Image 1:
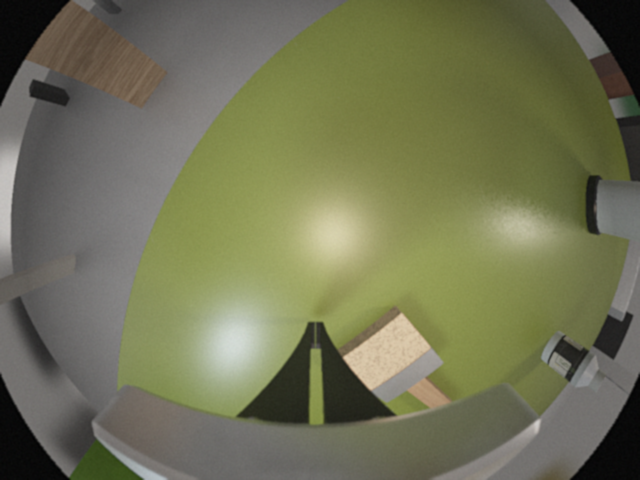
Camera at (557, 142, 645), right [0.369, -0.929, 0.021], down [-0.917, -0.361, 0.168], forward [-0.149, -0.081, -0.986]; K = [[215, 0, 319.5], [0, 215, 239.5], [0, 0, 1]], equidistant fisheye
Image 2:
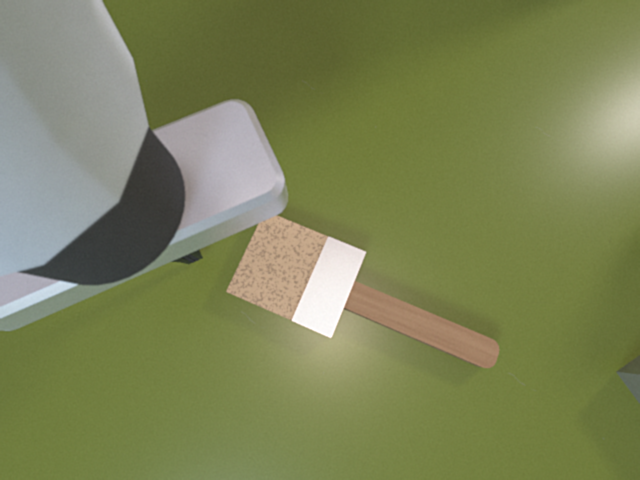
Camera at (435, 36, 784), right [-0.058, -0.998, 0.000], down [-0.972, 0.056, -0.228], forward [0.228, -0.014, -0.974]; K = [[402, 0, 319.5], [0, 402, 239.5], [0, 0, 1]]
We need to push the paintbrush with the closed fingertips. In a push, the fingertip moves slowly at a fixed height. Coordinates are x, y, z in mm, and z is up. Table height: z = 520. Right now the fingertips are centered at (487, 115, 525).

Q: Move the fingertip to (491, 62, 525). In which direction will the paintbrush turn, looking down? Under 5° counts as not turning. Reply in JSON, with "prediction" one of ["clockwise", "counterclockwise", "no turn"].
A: {"prediction": "clockwise"}
